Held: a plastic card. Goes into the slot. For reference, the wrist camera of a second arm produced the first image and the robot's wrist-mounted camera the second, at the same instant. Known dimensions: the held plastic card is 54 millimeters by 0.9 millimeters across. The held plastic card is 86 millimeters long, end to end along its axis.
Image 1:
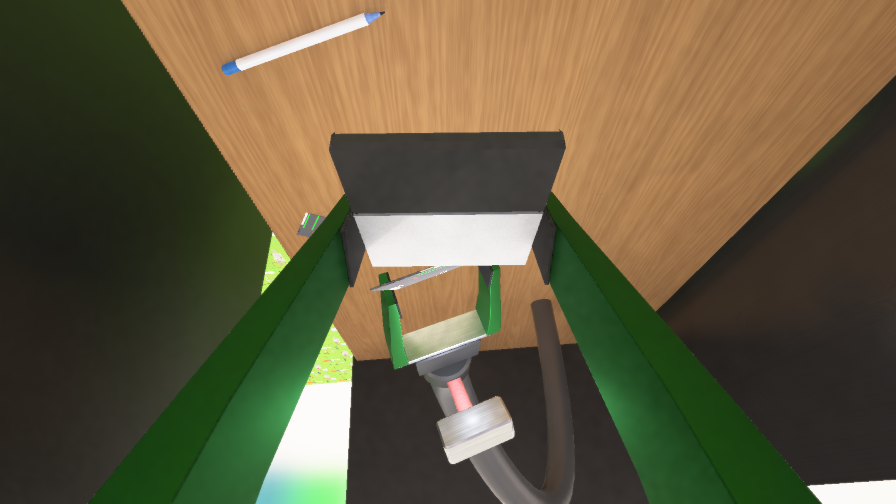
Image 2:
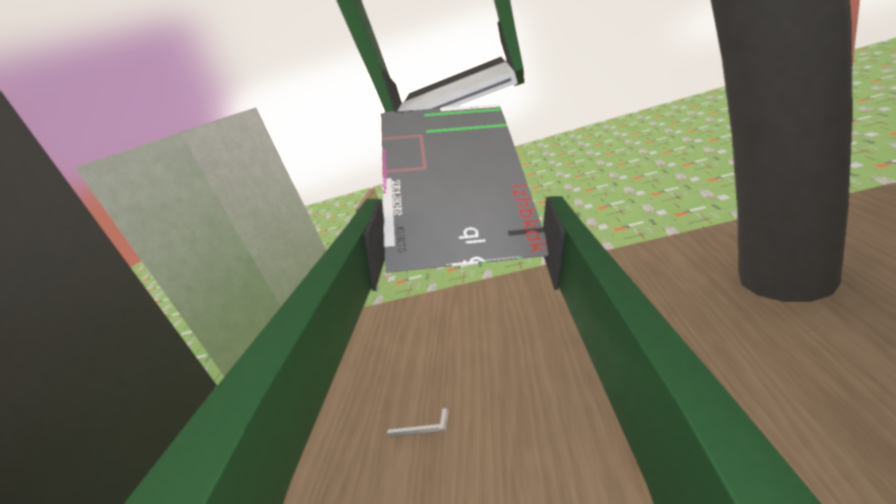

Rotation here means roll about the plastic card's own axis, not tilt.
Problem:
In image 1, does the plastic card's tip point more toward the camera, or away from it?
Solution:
toward
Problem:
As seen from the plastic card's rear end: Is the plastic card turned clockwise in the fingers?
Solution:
yes
